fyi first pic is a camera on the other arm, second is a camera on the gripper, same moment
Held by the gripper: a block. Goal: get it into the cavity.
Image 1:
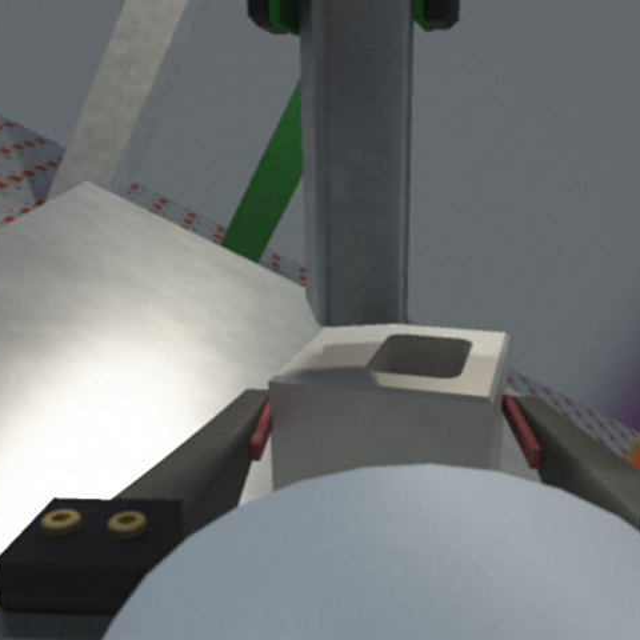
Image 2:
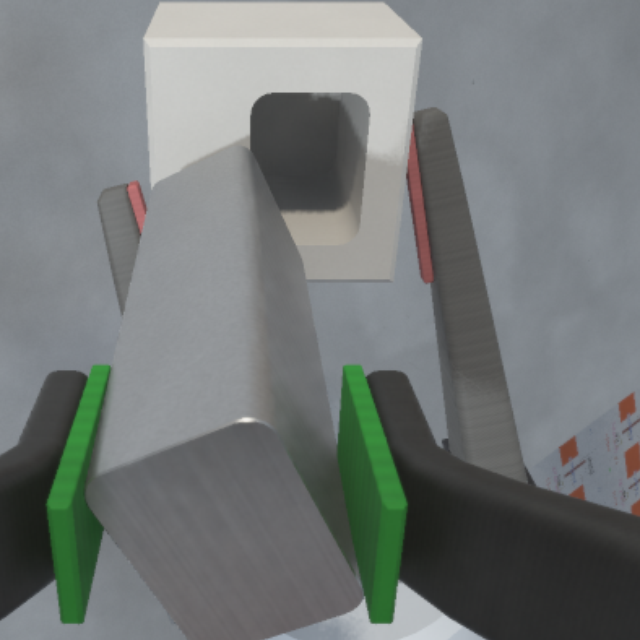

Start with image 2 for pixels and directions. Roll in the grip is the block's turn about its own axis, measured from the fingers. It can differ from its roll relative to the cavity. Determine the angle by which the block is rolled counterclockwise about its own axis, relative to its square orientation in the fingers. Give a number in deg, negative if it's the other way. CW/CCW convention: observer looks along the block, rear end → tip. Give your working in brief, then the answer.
Across its tip, its midline runs from [180, 252] to [278, 208]
Square in the fingers, that would run from [174, 230] to [283, 230]
So it's rolled about 26° counterclockwise
Answer: 26
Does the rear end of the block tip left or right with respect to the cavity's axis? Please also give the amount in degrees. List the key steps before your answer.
Tip at [228, 230]
50 mm back along its center line: [229, 369]
If it were straight, that would be at [229, 369]
The difference has a component of 0.0 px right
At about 7.22 px/mm, that's 0.0 / 7.22 = 0.0 mm
Its rear end leans asin(0.0 / 50) = 0° that way
Answer: 0°
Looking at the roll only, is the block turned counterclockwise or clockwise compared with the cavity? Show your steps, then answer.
Across its tip, its midline runs from [180, 252] to [278, 208]
Matched to the cavity, that would run from [174, 230] to [283, 230]
So it's rolled about 26° counterclockwise
Answer: Counterclockwise
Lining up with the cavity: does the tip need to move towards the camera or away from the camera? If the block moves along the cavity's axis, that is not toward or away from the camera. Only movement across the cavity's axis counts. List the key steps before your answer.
Image 2: tip at [228, 230], cavity at [307, 172]
Image 1: tip at [353, 308], cavity at [421, 354]
Let g be the gap along the axis, d the offset away from image 2's camera, and s the offset to the right in image 2
s ≈ -16.4 mm
In image 2 it looks 6.3 mm out along the axis: 0.33 g + 0.93 d + 0.14 s = 6.3
In image 1 it looks 10.4 mm out along the axis: 0.94 g - 0.33 d - 0.01 s = 10.4
Solving: g = 12.6 mm, d = 4.8 mm
Answer: Towards
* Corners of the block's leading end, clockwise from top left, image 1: [304, 295], [383, 292], [410, 323], [318, 328]
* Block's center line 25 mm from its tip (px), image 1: [353, 203]
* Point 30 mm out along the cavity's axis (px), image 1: [425, 234]
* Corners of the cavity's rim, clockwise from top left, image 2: [250, 92], [372, 92], [358, 244], [248, 244]
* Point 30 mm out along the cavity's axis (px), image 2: [321, 231]
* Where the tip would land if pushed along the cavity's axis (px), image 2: [228, 206]
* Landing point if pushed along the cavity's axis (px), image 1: [353, 357]
